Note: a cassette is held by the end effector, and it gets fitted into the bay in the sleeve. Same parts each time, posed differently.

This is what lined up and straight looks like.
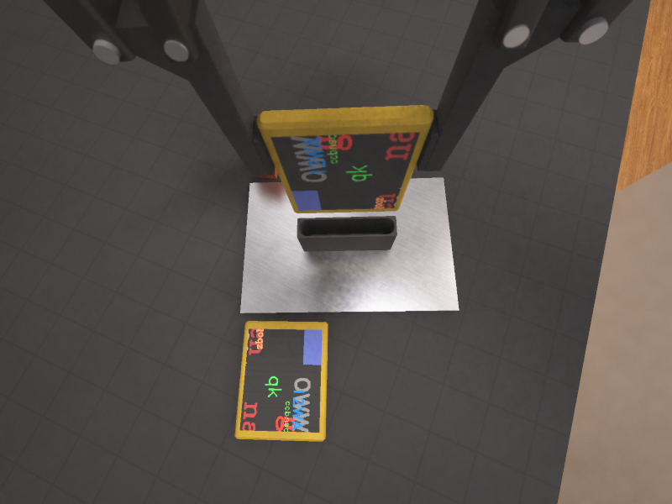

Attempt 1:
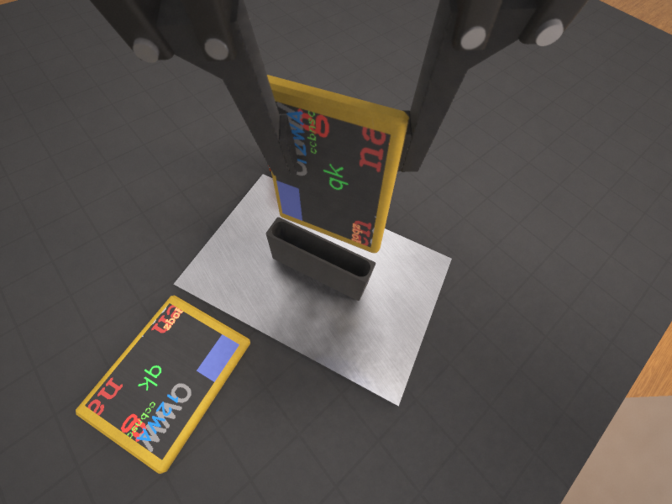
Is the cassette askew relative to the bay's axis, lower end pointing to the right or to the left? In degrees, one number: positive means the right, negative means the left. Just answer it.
+3
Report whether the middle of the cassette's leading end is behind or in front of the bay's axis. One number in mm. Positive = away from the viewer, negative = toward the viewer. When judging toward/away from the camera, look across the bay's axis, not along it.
+2
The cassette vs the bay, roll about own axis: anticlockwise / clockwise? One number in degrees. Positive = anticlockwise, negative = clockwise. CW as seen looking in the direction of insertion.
0
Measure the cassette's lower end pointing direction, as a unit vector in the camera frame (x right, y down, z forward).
[-0.01, 0.58, 0.81]

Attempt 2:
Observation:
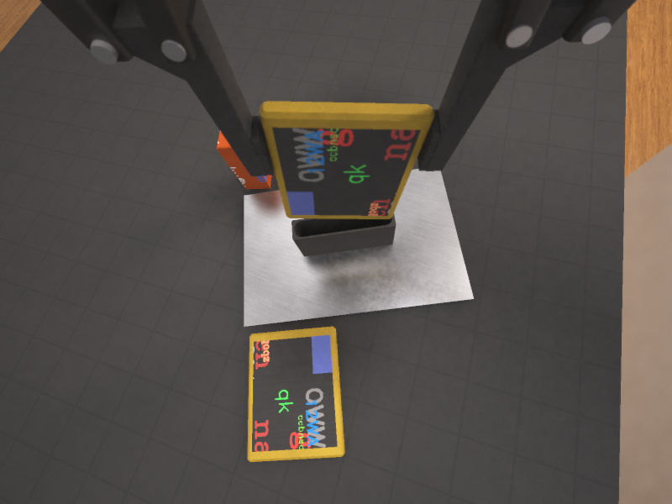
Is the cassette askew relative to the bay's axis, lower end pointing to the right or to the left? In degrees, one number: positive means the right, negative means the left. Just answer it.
-8
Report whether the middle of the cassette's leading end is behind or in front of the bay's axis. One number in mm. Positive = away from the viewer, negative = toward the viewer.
-5
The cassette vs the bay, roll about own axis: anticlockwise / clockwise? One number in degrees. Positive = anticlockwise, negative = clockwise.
-6
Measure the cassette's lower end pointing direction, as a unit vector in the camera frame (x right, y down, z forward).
[-0.03, 0.36, 0.93]

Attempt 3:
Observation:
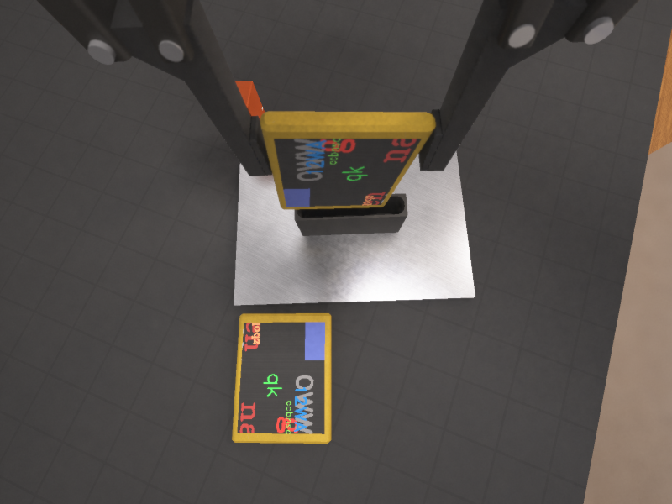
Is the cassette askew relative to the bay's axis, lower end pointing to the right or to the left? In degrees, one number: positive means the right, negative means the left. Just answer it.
-7
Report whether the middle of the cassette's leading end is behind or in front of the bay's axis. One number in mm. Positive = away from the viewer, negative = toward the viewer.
0
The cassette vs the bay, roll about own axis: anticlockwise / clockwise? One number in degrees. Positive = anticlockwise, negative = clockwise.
+2
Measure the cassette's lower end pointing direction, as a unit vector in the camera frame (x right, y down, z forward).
[-0.09, 0.22, 0.97]

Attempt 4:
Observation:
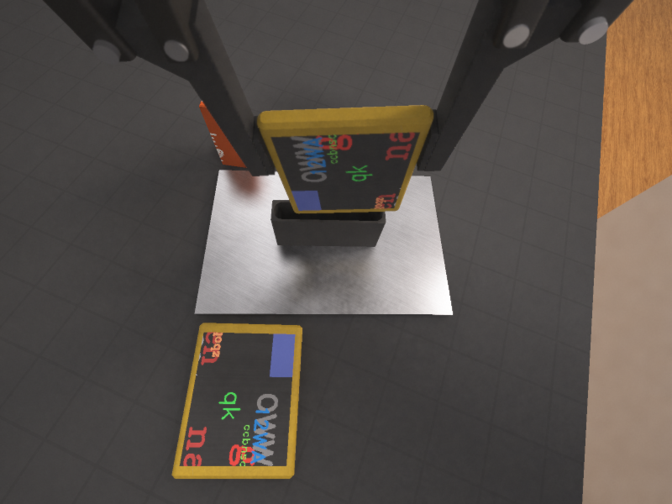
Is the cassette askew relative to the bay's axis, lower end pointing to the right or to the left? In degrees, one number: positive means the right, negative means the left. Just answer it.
+5
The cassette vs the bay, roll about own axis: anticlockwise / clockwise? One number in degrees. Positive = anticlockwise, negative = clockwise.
0
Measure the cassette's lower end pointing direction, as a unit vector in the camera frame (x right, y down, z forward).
[0.04, 0.27, 0.96]

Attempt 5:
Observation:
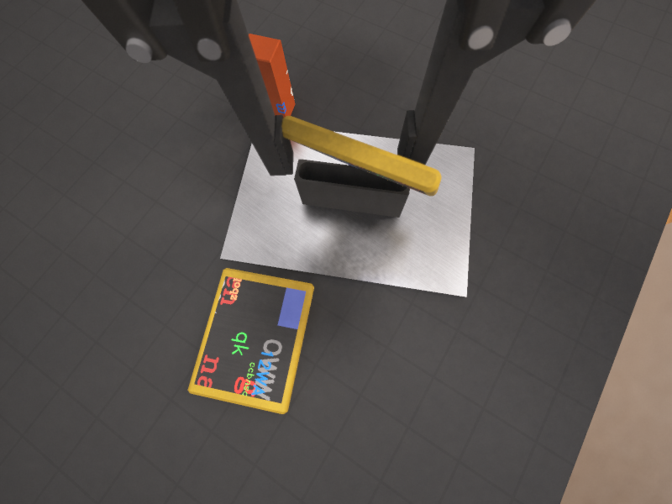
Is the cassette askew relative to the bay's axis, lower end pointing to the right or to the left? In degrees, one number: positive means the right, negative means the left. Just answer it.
+12
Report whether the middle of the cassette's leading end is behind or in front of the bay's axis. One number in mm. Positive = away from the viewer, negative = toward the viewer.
+3
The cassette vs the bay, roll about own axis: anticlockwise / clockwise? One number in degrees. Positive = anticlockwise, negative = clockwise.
-17
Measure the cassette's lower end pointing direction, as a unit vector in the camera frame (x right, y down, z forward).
[0.30, -0.15, 0.94]

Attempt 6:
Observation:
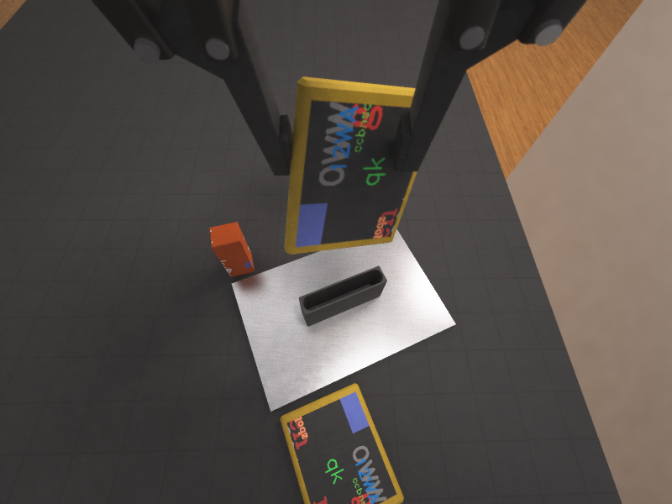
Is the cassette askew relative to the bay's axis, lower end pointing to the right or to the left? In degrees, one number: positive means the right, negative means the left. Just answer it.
-5
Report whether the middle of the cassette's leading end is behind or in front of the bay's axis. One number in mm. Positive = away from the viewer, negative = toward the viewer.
-5
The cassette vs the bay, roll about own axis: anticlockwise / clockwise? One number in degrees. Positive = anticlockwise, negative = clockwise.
-5
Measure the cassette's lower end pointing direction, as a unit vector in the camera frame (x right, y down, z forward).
[-0.16, 0.76, 0.63]

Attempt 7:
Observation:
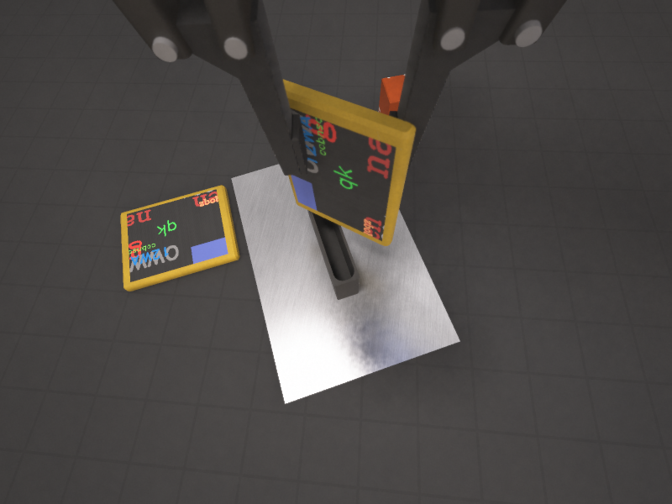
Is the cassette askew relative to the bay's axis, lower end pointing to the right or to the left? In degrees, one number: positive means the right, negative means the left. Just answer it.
0
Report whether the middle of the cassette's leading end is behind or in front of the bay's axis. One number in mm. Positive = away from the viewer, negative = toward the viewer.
+2
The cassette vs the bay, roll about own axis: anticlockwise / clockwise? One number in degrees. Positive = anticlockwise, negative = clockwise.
+41
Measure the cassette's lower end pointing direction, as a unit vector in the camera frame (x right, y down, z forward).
[0.06, 0.45, 0.89]
